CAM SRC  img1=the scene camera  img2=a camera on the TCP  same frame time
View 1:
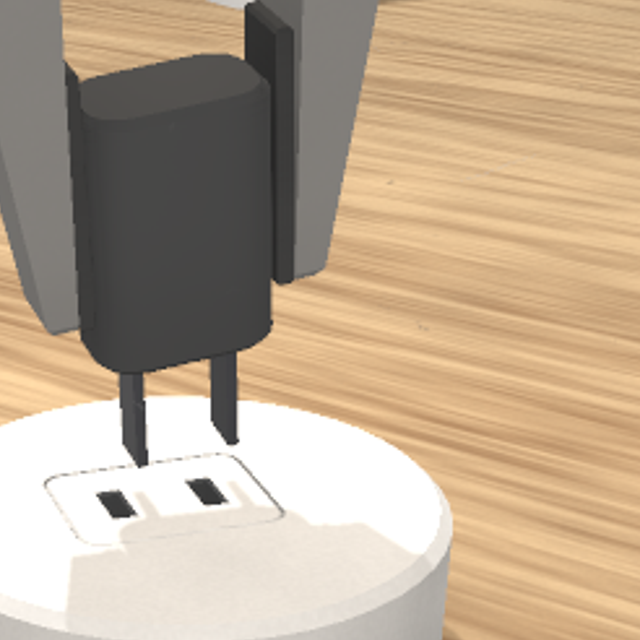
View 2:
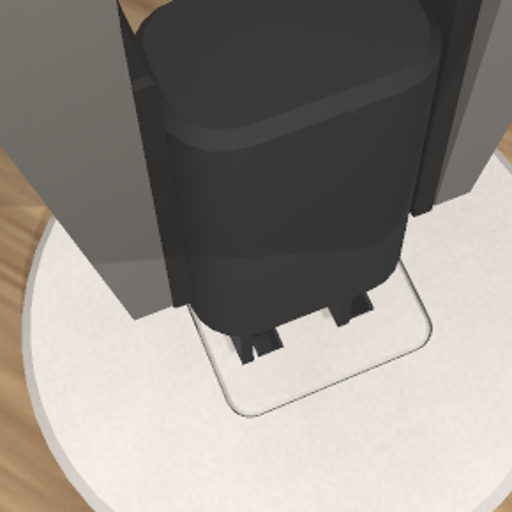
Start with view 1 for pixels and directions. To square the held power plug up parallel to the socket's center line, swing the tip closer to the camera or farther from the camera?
Closer

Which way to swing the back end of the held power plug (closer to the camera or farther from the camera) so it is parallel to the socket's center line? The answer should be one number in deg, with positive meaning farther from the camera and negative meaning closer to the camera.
8

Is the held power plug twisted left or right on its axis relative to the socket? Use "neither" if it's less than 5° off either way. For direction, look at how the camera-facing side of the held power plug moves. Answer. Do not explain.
neither

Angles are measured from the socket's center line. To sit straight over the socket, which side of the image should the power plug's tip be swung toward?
Left

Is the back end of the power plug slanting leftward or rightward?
It slants leftward.

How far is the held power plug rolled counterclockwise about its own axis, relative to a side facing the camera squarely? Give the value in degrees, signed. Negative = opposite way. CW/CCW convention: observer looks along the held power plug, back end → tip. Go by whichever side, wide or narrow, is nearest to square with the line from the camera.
19

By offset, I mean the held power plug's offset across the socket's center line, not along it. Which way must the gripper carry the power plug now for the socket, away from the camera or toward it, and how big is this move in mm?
Toward the camera, 4.3 mm.

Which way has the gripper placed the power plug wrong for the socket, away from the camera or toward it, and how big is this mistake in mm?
Away from the camera, 4.3 mm.
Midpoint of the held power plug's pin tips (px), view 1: (180,446)
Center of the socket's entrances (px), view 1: (161,497)
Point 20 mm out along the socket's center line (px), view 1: (164,358)
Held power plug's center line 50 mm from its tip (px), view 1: (165,90)
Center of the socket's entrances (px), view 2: (304,305)
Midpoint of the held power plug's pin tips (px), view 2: (286,324)
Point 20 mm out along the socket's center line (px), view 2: (298,246)
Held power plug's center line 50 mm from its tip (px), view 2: (286,39)
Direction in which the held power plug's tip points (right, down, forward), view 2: [0.03, 0.42, 0.91]
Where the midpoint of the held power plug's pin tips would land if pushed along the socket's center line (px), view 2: (288,337)
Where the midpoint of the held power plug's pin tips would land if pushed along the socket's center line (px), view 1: (179,484)

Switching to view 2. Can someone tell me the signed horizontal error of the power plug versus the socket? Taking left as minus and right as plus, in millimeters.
-2.6 mm
